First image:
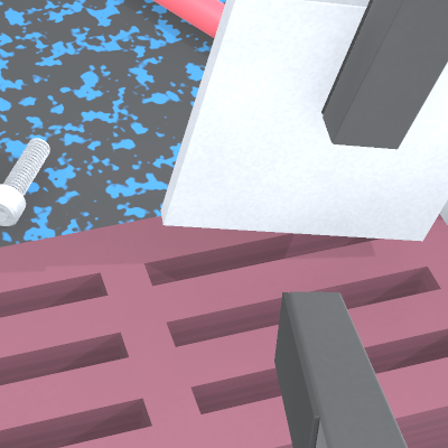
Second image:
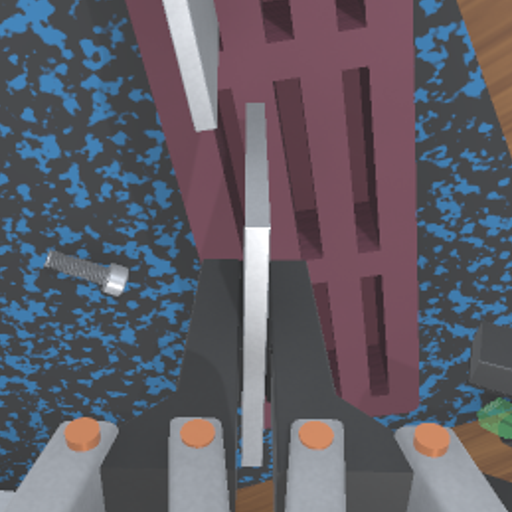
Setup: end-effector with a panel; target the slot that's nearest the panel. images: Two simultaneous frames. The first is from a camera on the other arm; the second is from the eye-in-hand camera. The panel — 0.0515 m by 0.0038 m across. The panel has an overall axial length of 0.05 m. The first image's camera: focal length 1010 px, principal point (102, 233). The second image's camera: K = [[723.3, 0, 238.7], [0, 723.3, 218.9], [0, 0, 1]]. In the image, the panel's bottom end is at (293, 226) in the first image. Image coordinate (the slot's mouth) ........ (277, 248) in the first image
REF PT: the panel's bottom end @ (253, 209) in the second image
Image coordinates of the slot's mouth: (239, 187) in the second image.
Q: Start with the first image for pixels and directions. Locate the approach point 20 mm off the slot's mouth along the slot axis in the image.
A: (292, 177)
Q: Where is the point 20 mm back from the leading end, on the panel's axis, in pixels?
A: (329, 148)
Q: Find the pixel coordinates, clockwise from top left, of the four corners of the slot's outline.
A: (143, 263), (394, 212), (407, 233), (152, 286)
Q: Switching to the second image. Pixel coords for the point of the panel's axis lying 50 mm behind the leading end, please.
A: (254, 359)
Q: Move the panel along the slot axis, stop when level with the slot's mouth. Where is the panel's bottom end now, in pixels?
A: (252, 183)
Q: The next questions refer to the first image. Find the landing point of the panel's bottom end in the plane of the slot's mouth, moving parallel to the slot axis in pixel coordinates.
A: (286, 259)
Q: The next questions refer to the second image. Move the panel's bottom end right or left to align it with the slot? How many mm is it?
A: Left, 3 mm
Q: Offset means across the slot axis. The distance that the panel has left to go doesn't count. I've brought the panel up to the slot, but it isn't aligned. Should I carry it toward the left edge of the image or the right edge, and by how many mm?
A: The left edge, 3 mm
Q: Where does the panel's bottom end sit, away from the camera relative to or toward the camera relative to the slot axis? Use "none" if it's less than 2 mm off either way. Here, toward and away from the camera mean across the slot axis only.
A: none
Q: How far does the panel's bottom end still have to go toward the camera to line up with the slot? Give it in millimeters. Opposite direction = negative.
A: -1
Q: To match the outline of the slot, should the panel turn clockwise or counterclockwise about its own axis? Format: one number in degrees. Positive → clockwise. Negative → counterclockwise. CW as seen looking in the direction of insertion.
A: -10
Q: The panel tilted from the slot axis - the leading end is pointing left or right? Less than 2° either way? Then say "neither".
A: neither
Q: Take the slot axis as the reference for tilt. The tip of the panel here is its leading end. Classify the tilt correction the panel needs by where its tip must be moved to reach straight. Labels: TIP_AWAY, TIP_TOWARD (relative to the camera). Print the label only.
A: TIP_TOWARD
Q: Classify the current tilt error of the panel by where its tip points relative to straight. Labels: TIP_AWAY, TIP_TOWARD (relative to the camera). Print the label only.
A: TIP_AWAY
